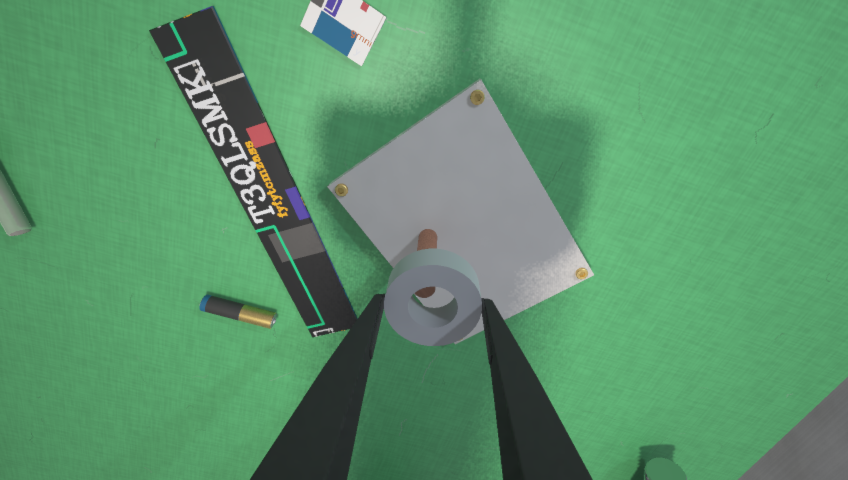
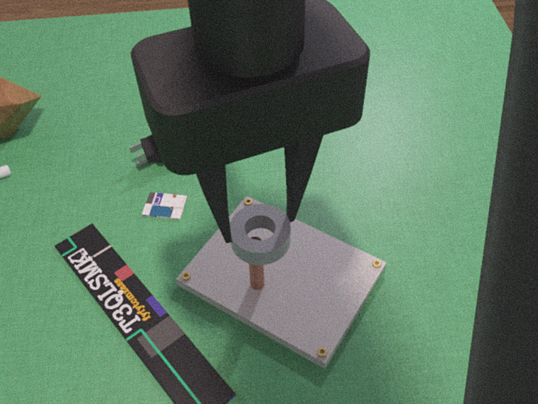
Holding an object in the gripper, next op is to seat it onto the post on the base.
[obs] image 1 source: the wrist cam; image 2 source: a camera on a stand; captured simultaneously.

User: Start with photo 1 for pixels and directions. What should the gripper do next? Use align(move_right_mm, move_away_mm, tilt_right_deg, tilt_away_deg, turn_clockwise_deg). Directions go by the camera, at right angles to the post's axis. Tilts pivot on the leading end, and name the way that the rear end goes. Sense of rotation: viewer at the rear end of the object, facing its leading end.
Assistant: align(-4.3, 0.2, 0, 0, 0)

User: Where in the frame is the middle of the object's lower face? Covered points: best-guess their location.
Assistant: (433, 288)

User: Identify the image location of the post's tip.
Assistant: (423, 288)

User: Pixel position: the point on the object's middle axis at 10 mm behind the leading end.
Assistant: (433, 301)

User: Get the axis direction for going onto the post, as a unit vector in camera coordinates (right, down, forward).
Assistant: [0.03, -0.44, 0.90]

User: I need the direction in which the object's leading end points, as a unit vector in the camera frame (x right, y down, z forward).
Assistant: [0.03, -0.44, 0.90]

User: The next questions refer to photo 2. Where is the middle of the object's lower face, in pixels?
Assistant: (260, 240)

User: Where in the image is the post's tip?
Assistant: (254, 242)

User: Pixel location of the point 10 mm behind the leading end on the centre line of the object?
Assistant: (260, 231)

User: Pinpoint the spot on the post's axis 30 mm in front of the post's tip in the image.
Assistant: (252, 214)

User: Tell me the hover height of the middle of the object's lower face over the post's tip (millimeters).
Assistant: 0.2

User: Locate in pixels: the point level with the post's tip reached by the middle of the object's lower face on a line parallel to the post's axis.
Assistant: (260, 240)

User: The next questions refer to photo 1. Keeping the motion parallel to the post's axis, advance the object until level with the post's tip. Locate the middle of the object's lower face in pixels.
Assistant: (433, 288)
